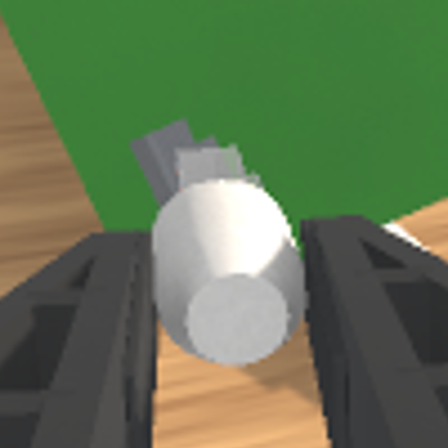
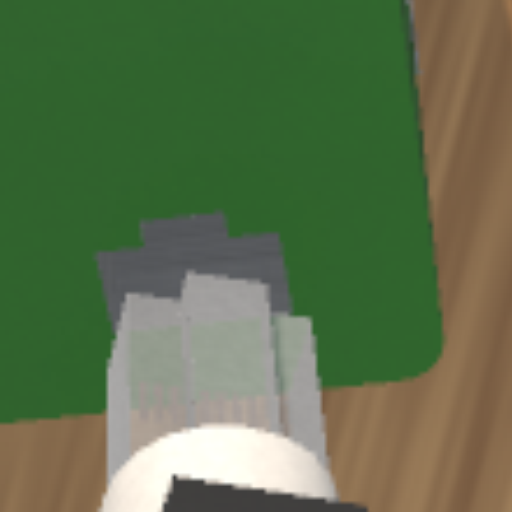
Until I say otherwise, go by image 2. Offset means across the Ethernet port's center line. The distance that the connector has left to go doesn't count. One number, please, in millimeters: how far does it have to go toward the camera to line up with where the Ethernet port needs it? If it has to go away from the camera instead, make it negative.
-3.5 mm
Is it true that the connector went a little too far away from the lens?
No
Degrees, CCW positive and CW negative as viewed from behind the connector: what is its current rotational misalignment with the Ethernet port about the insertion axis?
-21°
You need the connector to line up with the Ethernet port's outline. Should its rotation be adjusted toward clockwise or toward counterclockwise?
It should be adjusted toward counterclockwise.
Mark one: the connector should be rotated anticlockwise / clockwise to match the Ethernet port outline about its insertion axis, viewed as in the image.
anticlockwise
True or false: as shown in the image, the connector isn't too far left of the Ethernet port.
True
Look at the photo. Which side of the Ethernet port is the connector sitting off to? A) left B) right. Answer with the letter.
B
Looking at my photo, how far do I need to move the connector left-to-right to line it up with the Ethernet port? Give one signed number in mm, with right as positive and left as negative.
-0.9 mm
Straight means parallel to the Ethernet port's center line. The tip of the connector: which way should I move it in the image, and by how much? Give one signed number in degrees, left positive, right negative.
-3°
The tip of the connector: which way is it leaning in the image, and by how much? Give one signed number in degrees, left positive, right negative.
3°
